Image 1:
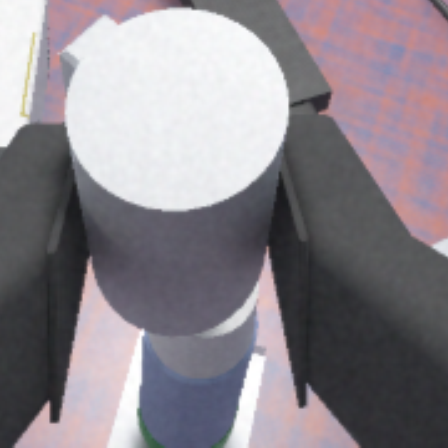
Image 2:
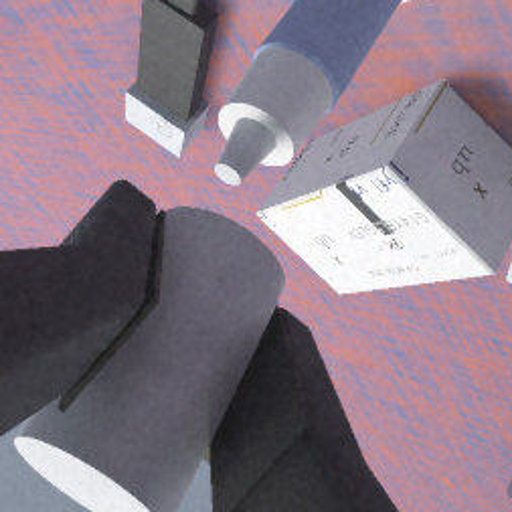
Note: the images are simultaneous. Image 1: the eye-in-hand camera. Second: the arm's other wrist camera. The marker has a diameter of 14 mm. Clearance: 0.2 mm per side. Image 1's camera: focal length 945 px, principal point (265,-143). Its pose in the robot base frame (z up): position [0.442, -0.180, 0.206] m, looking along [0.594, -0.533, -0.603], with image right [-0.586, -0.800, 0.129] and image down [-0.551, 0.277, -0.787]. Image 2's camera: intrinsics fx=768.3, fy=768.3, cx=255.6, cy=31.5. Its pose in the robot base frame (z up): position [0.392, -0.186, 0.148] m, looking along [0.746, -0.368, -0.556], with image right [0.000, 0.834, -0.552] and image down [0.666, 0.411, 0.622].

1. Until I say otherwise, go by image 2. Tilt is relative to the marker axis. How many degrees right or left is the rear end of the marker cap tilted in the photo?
3° right.
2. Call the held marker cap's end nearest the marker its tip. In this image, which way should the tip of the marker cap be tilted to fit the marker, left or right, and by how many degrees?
Right, 3 degrees
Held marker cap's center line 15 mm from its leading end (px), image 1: (178,180)
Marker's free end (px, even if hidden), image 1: (212,253)
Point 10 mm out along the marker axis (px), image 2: (188,229)
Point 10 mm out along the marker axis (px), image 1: (218,213)
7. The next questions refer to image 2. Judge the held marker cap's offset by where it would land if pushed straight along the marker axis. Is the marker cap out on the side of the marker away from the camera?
No
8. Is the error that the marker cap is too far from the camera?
No
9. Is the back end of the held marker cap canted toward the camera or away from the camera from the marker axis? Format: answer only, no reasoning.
Toward
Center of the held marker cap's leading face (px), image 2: (221,253)
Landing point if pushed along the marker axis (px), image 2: (263,188)
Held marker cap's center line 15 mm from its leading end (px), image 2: (161,359)
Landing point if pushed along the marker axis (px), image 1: (174,288)
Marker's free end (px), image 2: (227,174)
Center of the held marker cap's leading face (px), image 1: (179,244)
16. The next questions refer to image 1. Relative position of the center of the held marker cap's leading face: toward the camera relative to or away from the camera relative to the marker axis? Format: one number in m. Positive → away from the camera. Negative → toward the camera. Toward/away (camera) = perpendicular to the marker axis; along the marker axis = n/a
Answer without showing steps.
-0.0045
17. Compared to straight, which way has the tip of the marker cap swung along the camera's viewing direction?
Away from the camera
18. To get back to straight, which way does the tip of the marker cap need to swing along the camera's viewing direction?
Toward the camera
